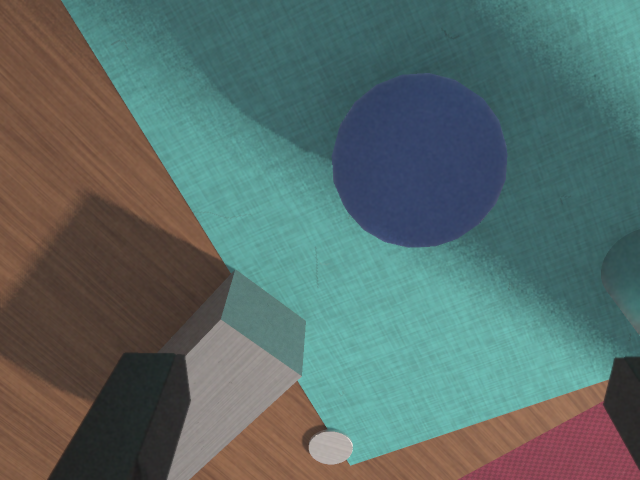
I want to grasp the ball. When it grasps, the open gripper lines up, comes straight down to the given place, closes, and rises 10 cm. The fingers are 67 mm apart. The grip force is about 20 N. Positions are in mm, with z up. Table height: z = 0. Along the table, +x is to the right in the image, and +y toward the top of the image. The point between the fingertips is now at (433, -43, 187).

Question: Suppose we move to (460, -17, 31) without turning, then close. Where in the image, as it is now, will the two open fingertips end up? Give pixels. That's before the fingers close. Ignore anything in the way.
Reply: (344, 43) and (530, 43)

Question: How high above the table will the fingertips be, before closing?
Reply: 31 mm

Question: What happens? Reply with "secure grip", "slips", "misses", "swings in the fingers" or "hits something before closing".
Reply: misses
